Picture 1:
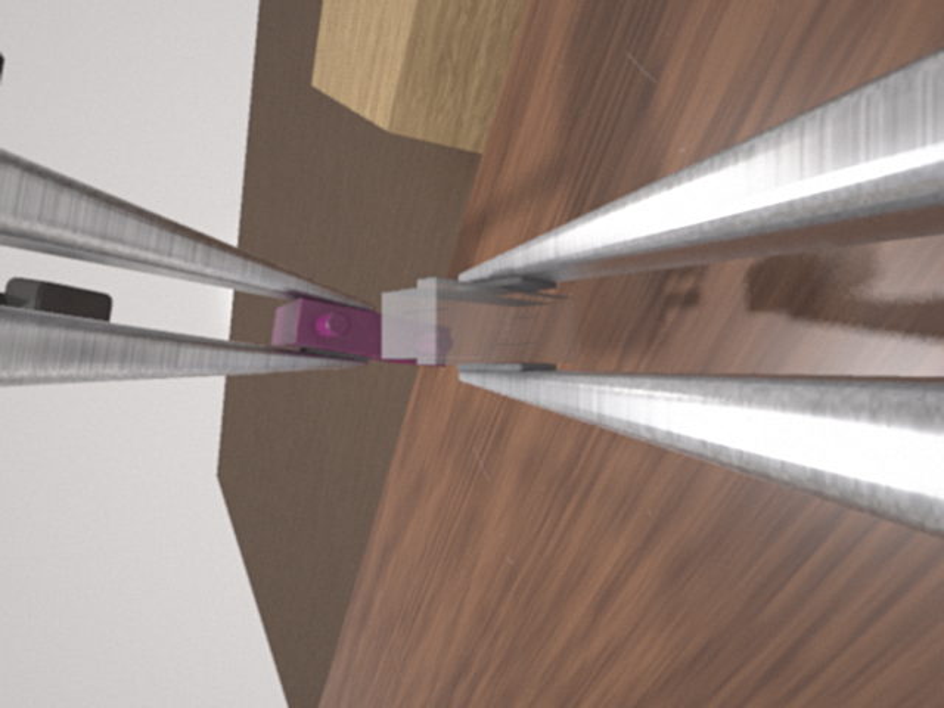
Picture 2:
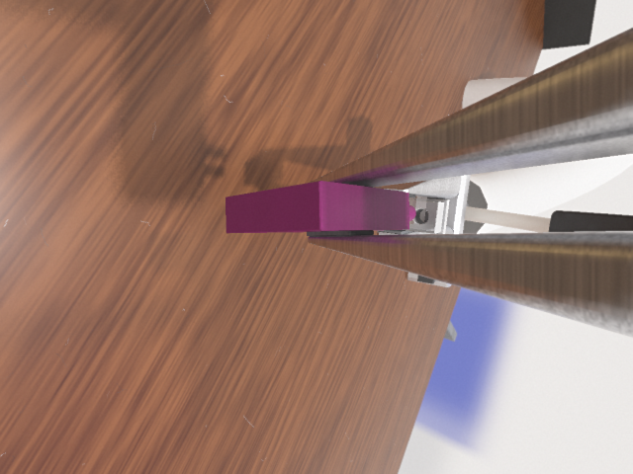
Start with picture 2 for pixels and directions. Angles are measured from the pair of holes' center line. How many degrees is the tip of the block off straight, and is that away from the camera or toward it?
16°, toward the camera

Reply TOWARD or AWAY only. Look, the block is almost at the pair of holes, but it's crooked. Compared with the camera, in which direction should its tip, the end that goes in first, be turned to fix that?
AWAY

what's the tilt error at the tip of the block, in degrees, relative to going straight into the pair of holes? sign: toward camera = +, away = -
+16°

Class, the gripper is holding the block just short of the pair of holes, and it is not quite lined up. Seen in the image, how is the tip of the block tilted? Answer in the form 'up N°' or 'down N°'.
down 3°

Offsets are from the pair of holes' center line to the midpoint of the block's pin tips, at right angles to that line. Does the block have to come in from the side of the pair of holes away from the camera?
No

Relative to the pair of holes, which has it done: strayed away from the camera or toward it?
toward

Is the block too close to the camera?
Yes.

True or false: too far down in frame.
True

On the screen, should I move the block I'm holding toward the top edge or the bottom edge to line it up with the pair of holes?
top

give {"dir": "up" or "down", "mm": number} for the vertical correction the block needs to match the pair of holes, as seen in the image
{"dir": "up", "mm": 1}

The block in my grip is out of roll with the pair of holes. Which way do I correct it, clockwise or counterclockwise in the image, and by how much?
Clockwise, by 8°.
